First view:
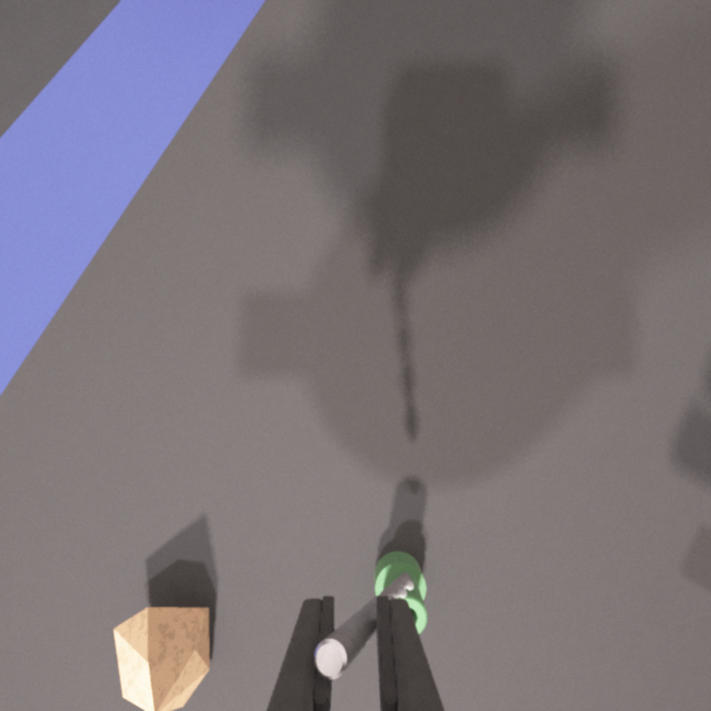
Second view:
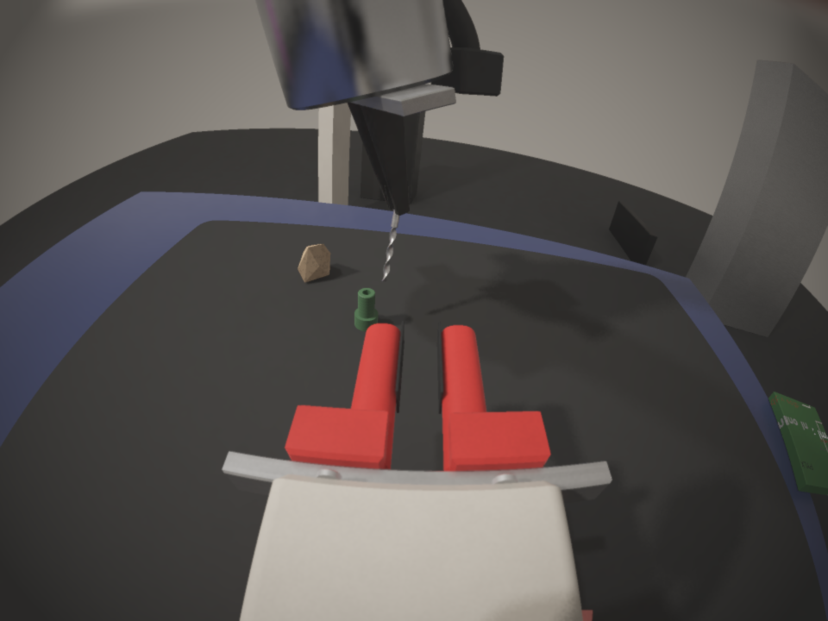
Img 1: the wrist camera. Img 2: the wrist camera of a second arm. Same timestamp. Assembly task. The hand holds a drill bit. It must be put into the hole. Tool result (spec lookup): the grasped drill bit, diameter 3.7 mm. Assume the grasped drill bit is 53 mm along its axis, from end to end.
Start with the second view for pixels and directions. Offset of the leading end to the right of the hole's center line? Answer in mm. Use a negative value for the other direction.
9

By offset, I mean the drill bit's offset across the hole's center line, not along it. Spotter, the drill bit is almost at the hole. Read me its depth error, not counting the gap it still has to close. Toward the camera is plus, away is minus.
-4 mm

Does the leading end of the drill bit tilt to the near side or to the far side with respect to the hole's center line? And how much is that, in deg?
near side, 20.5°

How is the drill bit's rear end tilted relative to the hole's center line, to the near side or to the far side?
far side

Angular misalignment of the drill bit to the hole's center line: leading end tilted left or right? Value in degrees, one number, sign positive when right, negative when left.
-7.2

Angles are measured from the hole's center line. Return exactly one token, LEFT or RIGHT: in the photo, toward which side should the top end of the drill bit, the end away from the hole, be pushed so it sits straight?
LEFT
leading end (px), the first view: (407, 580)
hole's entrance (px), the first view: (407, 617)
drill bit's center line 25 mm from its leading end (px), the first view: (384, 604)
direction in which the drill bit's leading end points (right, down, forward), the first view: [0.27, 0.32, 0.91]
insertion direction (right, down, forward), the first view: [0.00, 0.08, 1.00]
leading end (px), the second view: (384, 281)
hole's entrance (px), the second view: (366, 292)
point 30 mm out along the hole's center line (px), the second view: (368, 242)
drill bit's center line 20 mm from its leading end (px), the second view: (391, 244)
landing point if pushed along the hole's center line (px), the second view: (383, 288)
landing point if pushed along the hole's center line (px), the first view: (405, 571)

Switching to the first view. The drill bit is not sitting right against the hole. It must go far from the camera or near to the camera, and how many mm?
Far from the camera, by 10 mm.

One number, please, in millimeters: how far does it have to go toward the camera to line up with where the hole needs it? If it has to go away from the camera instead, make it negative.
-10 mm
